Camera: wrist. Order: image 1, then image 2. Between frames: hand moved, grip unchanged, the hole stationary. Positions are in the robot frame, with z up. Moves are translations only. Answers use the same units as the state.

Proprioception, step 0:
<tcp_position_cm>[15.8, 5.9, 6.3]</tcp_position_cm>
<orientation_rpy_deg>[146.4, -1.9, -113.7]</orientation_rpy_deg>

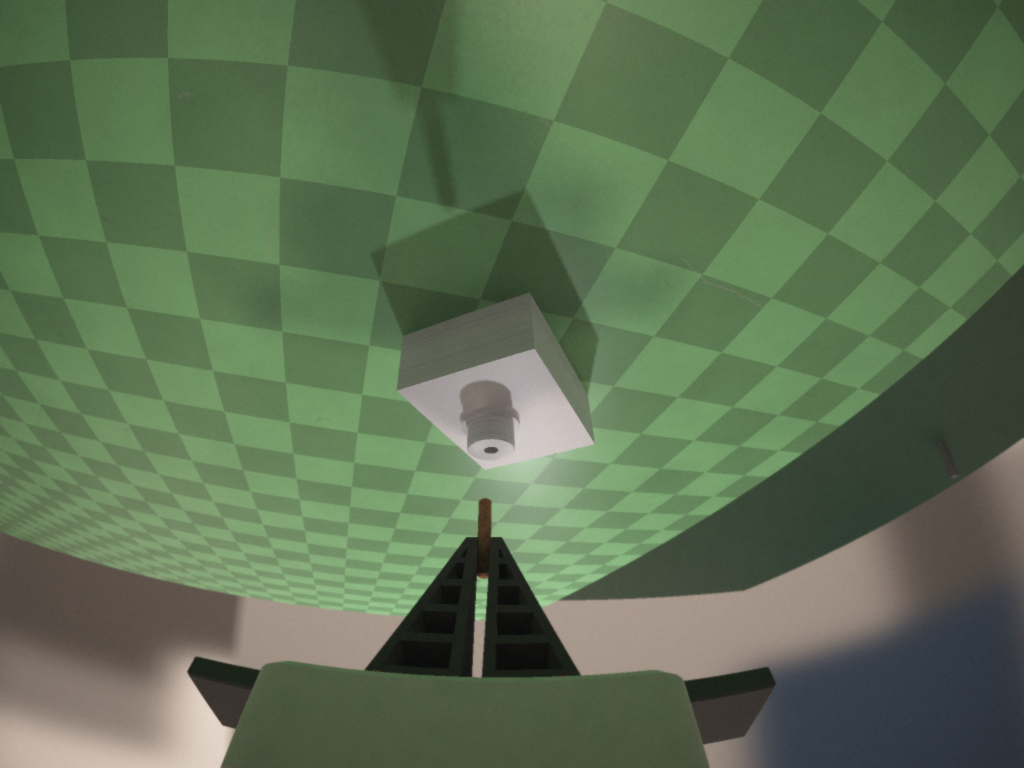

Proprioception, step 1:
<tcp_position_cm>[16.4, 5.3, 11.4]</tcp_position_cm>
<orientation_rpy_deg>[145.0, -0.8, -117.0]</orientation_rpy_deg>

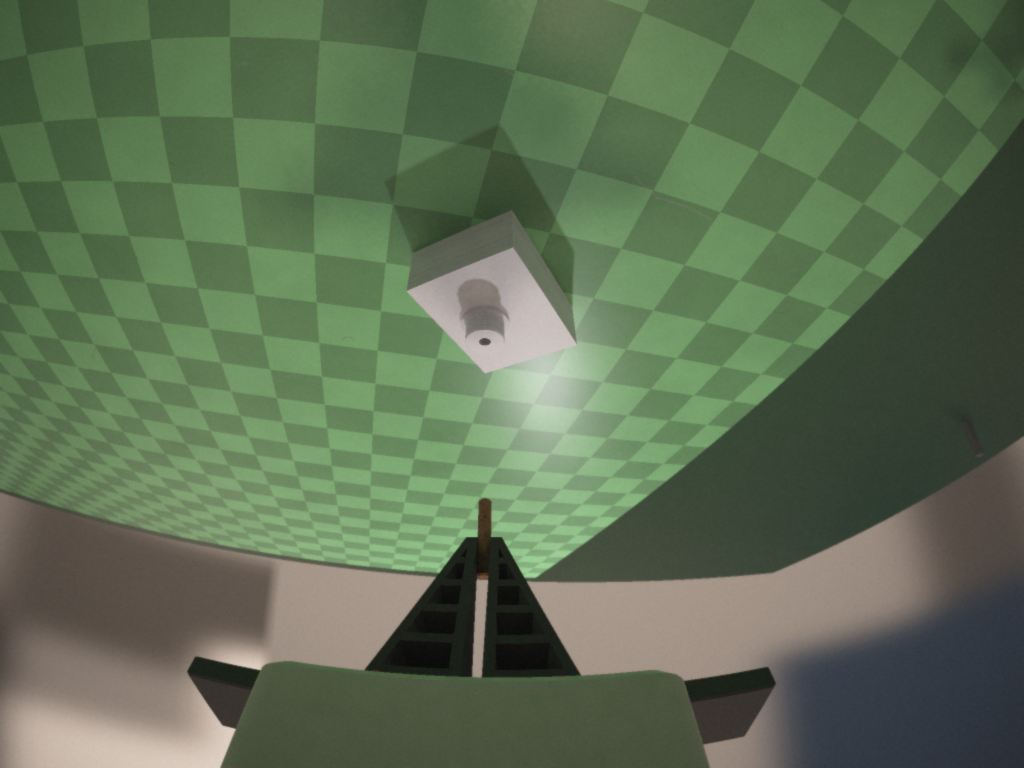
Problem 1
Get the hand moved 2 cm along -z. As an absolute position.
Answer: [16.4, 5.3, 9.4]
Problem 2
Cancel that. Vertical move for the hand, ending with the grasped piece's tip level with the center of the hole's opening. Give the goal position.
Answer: [16.4, 5.3, 4.9]
